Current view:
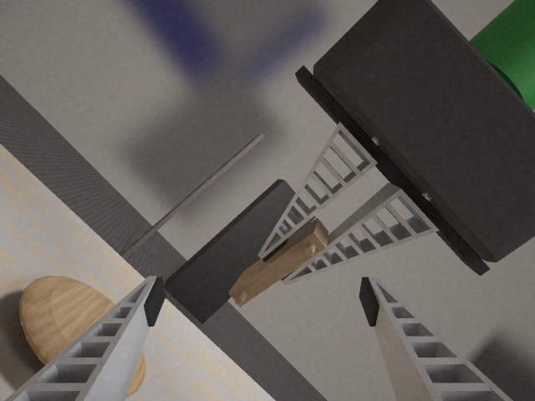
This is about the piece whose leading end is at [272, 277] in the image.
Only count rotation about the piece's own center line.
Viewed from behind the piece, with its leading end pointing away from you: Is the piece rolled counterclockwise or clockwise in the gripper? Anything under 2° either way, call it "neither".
Counterclockwise
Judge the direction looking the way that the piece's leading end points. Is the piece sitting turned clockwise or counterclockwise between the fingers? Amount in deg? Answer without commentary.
Counterclockwise, 4.2°
